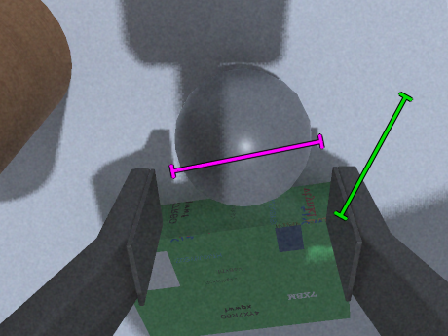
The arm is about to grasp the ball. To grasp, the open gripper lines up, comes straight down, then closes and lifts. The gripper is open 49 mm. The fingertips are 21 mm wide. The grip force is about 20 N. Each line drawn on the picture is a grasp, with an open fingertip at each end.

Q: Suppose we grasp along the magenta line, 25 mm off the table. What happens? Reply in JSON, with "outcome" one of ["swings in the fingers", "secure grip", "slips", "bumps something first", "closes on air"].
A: {"outcome": "secure grip"}
